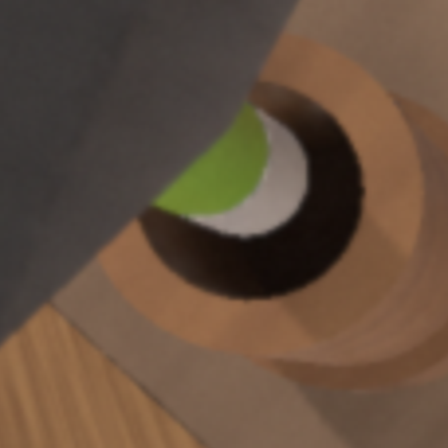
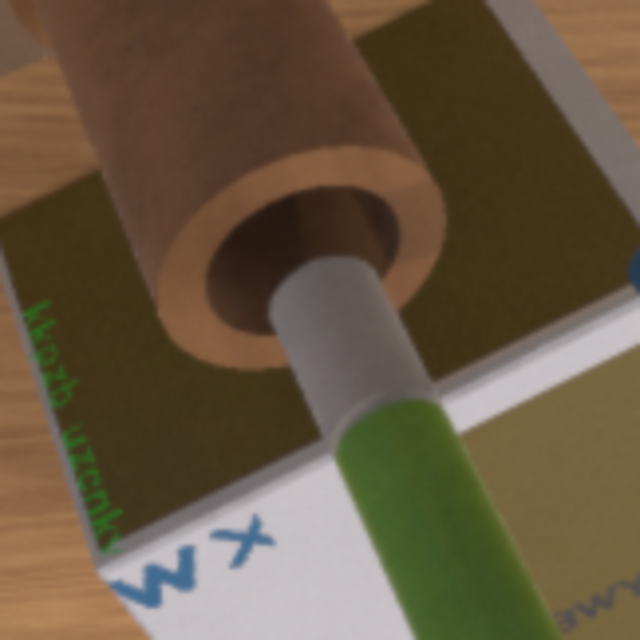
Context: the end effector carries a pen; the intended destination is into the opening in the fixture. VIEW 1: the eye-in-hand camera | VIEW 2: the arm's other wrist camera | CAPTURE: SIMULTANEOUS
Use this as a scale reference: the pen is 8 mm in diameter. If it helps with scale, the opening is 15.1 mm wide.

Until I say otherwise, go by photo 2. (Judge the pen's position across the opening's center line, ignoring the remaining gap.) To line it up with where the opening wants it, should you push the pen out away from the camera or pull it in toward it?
Push out
